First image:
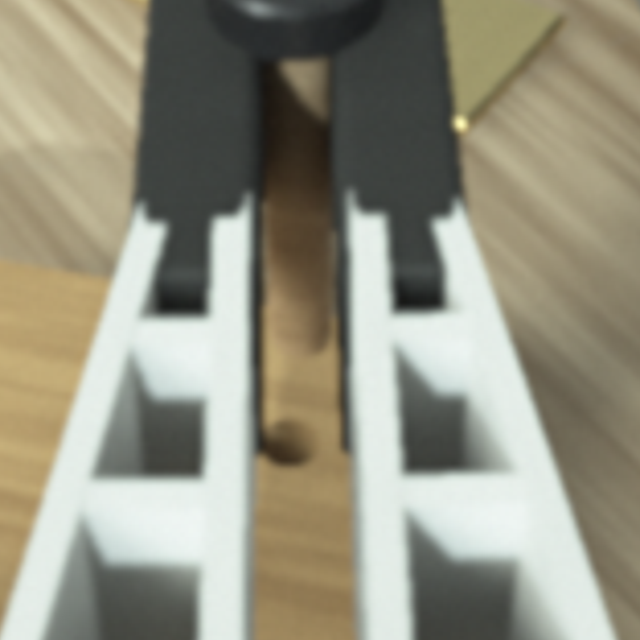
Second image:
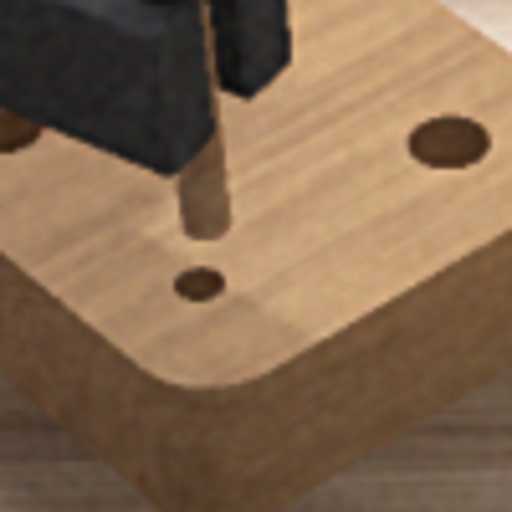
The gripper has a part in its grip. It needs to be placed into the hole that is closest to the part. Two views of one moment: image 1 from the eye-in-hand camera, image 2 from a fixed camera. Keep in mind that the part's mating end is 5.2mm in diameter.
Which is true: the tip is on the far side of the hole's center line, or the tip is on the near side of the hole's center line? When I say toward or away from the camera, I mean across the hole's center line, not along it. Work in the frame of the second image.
Near side

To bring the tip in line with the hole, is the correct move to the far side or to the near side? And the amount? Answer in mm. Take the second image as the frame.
3 mm to the far side

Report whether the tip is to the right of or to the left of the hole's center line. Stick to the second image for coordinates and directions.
Right

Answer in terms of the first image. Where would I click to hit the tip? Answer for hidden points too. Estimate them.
(301, 334)

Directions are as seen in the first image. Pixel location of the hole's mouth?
(290, 442)

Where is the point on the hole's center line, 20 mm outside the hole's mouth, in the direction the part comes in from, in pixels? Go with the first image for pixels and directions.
(277, 280)

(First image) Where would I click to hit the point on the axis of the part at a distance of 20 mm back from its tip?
(298, 155)

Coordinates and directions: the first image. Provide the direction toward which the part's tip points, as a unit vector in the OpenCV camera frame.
[0.03, 0.77, 0.64]

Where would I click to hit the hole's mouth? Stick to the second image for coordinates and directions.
(200, 284)

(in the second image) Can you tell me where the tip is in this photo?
(206, 224)

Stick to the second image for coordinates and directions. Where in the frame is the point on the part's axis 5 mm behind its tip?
(202, 188)

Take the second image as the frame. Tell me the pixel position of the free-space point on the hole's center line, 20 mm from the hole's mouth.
(187, 137)

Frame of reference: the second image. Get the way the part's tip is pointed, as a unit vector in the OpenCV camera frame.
[-0.01, 0.78, 0.63]

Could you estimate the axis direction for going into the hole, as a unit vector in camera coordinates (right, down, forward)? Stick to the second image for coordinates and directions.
[-0.03, 0.80, 0.60]

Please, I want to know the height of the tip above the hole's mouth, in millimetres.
11

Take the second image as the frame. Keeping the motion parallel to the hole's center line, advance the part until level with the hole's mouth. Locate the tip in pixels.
(213, 301)

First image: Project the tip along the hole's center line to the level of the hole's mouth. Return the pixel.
(306, 417)

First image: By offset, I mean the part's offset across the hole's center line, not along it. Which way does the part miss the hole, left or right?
right
